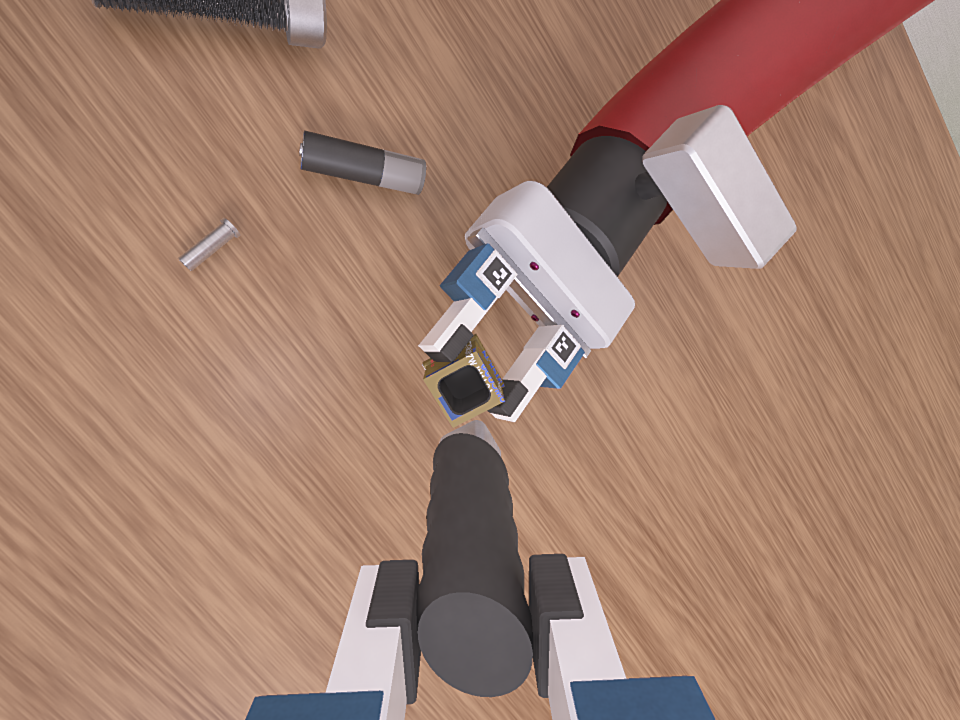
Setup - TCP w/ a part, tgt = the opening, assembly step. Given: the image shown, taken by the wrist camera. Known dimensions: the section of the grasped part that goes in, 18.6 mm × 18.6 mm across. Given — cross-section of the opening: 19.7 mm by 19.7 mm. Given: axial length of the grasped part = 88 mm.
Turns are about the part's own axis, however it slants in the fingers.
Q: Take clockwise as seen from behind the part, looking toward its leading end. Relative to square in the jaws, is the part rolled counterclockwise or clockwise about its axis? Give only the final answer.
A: Counterclockwise
